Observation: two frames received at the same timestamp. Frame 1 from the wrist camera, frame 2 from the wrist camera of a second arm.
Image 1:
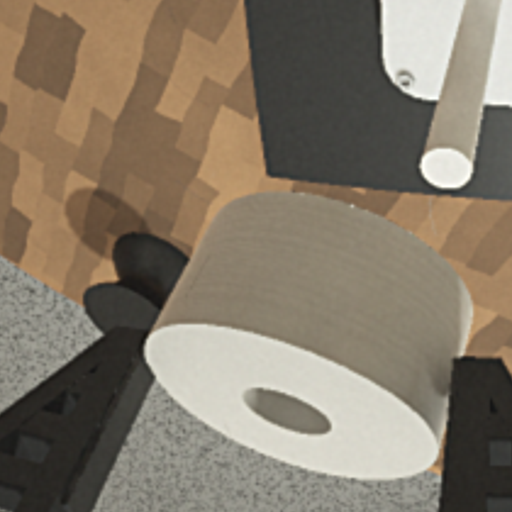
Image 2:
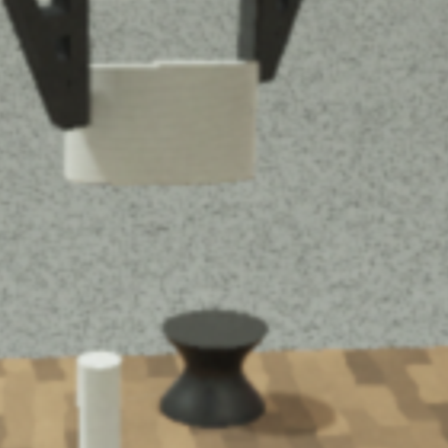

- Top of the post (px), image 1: x=446, y=168
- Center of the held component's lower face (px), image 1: x=337, y=282
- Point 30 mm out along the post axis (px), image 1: x=416, y=303
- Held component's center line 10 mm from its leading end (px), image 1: x=311, y=348
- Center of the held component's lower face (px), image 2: x=160, y=178
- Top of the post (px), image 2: x=99, y=359
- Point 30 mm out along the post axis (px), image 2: x=98, y=203
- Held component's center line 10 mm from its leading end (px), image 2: x=160, y=118
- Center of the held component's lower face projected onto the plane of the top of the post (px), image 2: x=157, y=362
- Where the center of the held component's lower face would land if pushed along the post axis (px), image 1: x=389, y=126
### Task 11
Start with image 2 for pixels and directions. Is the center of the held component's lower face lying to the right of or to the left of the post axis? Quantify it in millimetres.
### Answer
Right, 11.3 mm
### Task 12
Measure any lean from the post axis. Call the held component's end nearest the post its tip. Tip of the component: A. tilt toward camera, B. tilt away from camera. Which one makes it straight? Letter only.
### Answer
B
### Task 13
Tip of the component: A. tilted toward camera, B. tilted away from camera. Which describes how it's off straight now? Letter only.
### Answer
A
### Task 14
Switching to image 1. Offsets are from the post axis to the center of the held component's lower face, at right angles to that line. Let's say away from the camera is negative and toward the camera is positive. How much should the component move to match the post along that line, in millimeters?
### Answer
-5.0 mm
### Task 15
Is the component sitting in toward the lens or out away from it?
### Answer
in
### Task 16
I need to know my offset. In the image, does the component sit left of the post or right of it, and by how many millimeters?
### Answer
Left of it, 10.3 mm
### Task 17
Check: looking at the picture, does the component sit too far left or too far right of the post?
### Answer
Too far left
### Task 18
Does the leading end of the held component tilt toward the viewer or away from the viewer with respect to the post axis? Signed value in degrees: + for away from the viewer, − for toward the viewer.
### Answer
-11
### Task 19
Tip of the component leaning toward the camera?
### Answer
Yes
